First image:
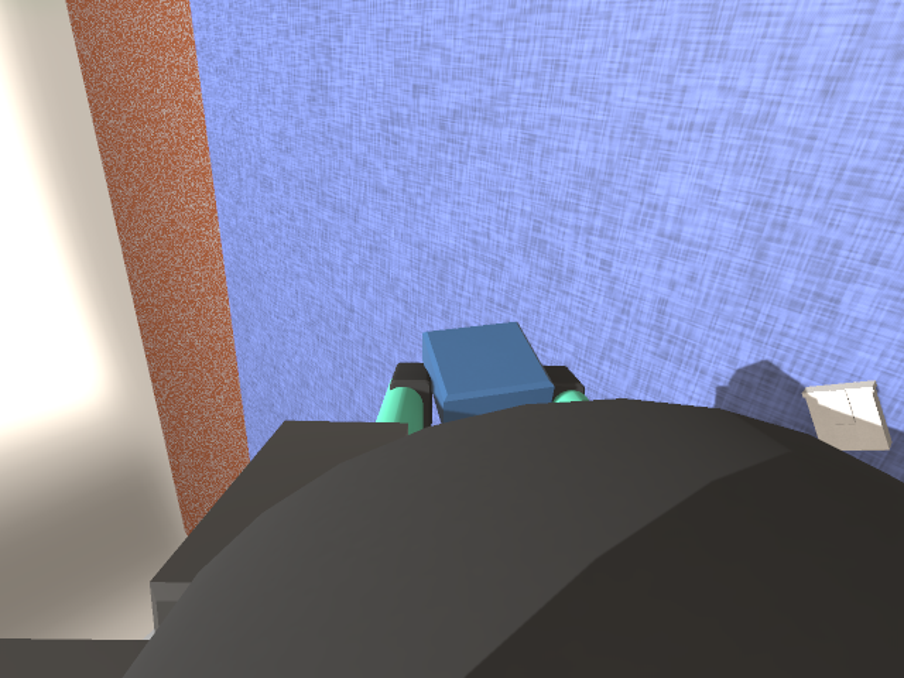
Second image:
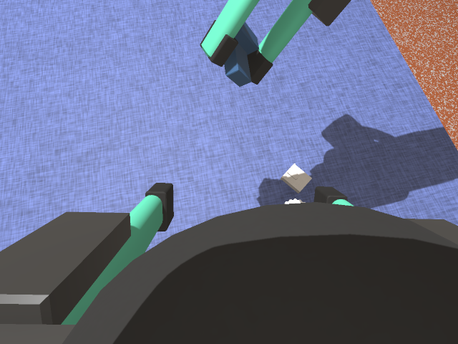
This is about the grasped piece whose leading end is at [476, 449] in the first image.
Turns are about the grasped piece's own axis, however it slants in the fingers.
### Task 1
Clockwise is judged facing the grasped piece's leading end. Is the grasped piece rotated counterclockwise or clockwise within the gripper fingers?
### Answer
clockwise
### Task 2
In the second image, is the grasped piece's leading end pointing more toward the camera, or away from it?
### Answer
toward
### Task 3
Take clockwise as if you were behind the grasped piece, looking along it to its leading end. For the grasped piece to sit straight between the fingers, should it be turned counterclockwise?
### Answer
no
